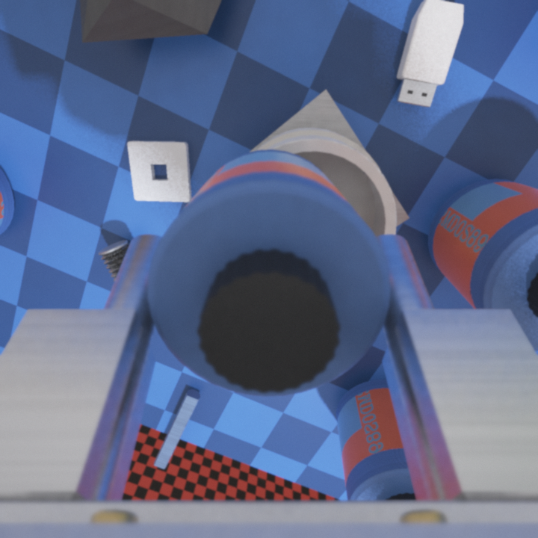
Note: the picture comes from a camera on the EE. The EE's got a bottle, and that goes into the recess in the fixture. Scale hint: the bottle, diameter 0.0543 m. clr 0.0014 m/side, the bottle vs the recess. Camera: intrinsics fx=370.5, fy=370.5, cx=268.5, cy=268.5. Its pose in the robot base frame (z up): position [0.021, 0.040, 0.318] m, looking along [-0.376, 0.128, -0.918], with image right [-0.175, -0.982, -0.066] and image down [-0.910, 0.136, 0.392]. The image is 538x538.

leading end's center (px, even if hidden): (268, 223)
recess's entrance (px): (309, 228)
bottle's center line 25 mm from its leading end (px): (268, 245)
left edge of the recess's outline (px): (236, 225)
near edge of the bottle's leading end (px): (271, 154)
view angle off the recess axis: 17°
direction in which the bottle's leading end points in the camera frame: [0.00, -0.39, 0.92]
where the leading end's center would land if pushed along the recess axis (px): (269, 222)
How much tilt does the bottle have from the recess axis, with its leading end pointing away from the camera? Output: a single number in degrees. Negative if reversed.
0
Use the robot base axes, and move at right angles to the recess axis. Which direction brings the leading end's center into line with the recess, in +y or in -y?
-y
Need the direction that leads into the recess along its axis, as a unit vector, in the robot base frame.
[0.00, 0.00, -1.00]
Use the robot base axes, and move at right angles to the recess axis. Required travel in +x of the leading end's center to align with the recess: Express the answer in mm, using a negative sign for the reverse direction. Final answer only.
-5.0
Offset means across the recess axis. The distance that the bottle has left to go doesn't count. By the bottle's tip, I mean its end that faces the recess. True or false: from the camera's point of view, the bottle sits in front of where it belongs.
True
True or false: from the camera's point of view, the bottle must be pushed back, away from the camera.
True
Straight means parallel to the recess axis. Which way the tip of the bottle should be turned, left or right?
It should be turned to the right.
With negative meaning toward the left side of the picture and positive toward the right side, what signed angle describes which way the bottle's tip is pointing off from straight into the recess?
-4°
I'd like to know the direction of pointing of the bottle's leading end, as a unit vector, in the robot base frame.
[0.01, 0.06, -1.00]
